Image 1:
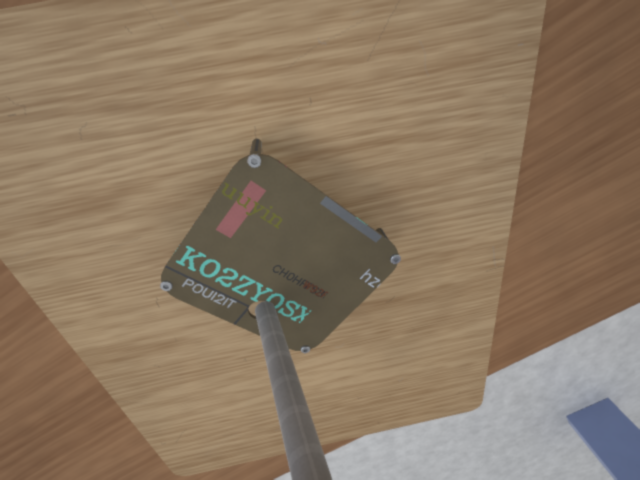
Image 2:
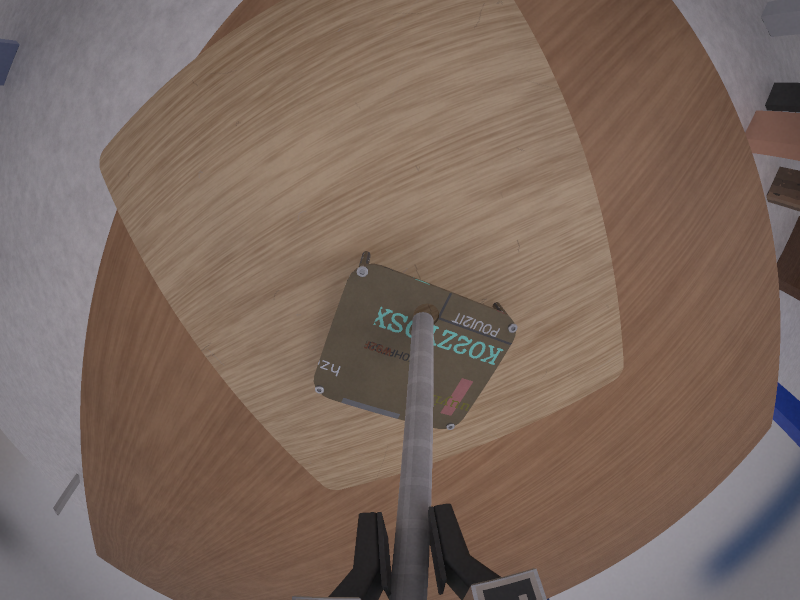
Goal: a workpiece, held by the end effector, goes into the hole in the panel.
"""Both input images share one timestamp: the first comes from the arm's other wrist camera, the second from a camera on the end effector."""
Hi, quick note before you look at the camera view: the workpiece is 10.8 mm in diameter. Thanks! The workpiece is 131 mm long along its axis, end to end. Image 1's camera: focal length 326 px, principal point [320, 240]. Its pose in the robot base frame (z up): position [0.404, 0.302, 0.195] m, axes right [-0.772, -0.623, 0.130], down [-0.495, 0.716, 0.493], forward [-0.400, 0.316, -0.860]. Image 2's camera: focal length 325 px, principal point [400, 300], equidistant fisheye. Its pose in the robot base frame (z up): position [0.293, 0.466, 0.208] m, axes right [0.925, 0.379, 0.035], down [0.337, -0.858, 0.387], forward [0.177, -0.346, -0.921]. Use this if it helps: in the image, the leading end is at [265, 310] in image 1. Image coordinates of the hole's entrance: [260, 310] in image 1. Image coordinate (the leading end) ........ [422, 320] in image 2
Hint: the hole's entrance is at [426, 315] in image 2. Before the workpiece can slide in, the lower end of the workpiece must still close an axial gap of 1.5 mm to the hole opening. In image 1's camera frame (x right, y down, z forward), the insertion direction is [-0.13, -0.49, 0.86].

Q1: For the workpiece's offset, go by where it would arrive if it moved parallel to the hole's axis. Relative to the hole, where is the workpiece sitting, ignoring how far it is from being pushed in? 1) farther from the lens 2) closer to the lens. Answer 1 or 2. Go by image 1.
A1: 2
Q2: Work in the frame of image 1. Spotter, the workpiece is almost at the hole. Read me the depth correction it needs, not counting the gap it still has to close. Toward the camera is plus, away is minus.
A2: -1.7 mm
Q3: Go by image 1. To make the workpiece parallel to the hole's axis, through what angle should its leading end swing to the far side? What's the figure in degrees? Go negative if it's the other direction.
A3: -11
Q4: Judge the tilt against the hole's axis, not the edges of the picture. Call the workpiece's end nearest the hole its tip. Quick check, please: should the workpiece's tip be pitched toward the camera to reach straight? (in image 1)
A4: Yes
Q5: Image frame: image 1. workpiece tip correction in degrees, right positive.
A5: 8
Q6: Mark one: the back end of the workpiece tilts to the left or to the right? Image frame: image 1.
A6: right
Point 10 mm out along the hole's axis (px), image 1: [260, 323]
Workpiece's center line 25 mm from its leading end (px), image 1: [272, 336]
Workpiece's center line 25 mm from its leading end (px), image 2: [421, 354]
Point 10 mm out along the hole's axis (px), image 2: [428, 324]
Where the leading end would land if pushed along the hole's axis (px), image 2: [422, 319]
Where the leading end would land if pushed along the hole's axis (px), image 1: [265, 308]
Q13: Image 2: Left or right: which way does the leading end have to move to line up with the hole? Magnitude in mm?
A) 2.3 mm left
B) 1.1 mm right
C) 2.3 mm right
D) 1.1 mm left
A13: C
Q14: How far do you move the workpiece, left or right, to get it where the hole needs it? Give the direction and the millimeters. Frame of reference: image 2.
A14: 2.3 mm right
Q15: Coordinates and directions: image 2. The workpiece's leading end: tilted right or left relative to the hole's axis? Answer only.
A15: Right
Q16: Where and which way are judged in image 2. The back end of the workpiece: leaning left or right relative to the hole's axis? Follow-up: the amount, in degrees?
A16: 9° left
